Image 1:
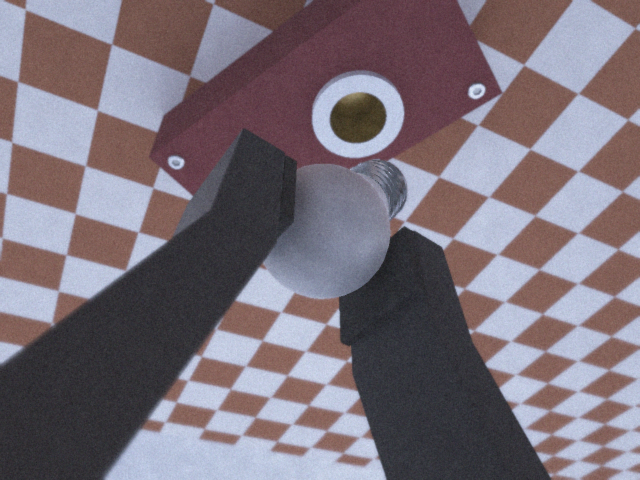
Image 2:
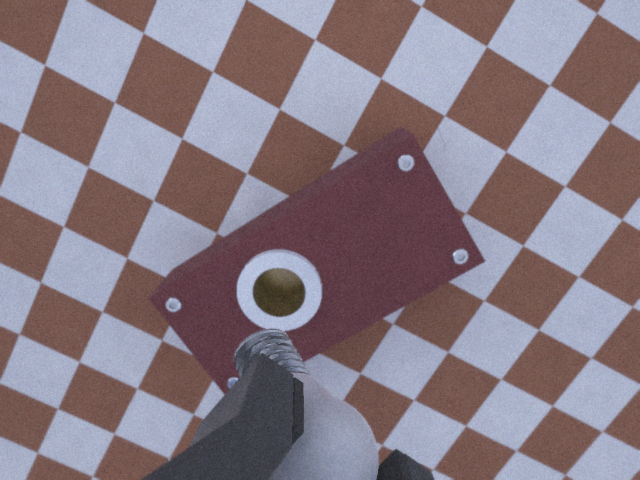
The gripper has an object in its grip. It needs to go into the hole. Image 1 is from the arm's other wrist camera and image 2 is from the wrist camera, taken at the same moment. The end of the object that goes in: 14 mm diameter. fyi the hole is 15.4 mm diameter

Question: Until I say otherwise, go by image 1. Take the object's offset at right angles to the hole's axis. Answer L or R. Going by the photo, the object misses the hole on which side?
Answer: R
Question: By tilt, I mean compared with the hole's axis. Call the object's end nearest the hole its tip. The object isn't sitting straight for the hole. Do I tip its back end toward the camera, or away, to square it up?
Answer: Away
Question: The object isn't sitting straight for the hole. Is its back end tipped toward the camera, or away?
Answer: Toward
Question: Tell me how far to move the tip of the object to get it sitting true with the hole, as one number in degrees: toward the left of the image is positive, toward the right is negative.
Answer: 22.7°
